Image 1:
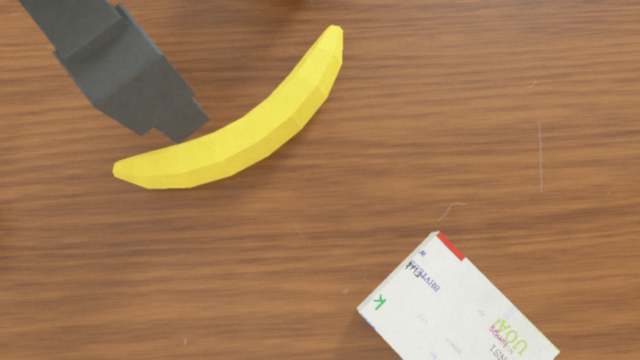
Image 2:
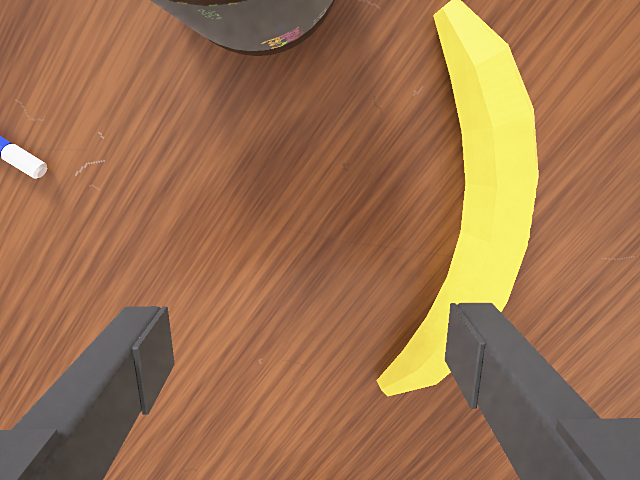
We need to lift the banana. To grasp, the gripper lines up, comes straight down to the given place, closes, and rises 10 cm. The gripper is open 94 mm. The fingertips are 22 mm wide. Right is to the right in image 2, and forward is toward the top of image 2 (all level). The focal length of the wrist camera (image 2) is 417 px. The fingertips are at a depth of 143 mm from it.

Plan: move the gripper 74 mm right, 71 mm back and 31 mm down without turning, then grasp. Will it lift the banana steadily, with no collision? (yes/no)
no

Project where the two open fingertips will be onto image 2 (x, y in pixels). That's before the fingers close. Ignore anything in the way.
(369, 432) and (568, 428)
